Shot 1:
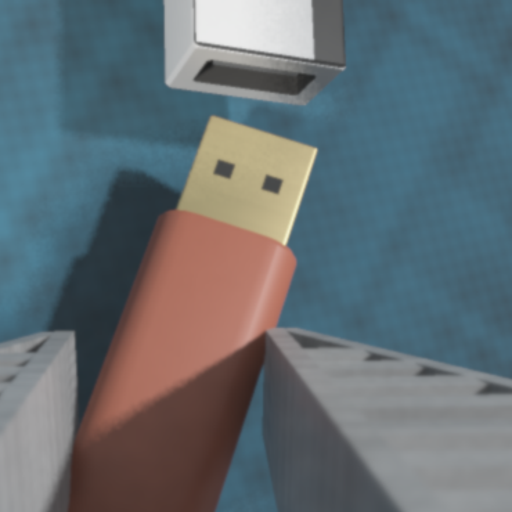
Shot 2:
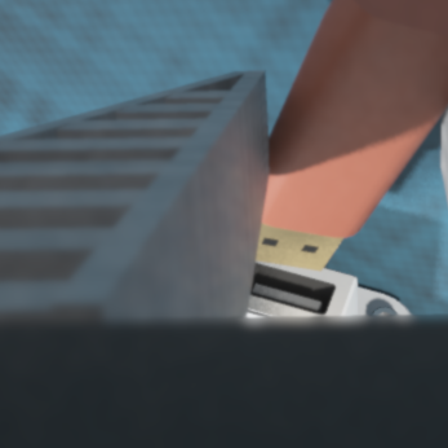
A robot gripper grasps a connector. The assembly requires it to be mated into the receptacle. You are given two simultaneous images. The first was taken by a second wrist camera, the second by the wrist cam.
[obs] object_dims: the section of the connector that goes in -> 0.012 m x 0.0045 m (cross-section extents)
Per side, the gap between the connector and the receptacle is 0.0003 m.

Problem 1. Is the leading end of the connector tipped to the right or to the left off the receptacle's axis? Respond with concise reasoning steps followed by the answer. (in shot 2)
Leading end at [279, 250]
30 mm back along its center line: [352, 122]
If it were straight, that would be at [258, 93]
The difference has a component of 89.3 px to the right
At about 9.3 px/mm, that's 89.3 / 9.3 = 9.6 mm
Its tail end leans asin(9.6 / 30) = 19° that way, so its leading end points to the left
Final answer: left
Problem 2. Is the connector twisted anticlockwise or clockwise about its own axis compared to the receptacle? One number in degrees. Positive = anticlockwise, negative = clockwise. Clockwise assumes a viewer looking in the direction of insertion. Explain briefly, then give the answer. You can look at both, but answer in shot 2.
Across its leading end, its midline runs from [235, 242] to [322, 257]
Matched to the receptacle, that would run from [239, 230] to [319, 269]
So it's rolled about 18° anticlockwise
Final answer: +18
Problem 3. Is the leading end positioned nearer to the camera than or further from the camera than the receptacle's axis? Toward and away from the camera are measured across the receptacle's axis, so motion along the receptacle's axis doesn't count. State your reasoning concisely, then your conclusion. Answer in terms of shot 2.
Shot 2: leading end at [279, 250], receptacle at [288, 288]
Shot 1: leading end at [262, 140], receptacle at [254, 78]
Let g be the gap along the axis, d the offset away from shot 2's camera, and s the offset to the right in shot 2
s ≈ -0.5 mm
In shot 2 it looks 5.1 mm out along the axis: 0.52 g + 0.85 d = 5.1
In shot 1 it looks 6.5 mm out along the axis: 0.89 g + 0.45 d + 0.02 s = 6.5
Solving: g = 6.2 mm, d = 2.2 mm
Final answer: further
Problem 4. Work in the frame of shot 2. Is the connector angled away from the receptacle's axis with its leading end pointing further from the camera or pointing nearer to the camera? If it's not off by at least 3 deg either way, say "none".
further
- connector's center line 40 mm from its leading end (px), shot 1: [139, 491]
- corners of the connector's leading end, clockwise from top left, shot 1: [210, 113], [318, 147], [311, 166], [208, 134]
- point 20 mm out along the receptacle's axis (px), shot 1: [260, 259]
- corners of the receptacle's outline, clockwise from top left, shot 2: [253, 261], [337, 284], [325, 316], [238, 292]
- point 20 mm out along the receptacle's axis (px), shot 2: [276, 200]
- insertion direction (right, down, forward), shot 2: [0.01, 0.70, 0.72]
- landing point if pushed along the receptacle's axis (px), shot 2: [282, 274]
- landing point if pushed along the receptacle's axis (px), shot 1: [260, 87]
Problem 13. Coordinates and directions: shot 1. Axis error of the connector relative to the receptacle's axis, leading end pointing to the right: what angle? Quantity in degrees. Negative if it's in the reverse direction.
+19
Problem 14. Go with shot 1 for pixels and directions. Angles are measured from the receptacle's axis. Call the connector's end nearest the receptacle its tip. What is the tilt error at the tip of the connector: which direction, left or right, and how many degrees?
Right, 19°
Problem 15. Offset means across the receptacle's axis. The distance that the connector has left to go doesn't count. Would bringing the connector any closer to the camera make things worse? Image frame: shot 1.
No
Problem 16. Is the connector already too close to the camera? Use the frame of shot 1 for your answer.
No
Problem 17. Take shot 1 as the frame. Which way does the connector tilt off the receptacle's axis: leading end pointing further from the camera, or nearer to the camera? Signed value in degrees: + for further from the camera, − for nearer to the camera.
+8
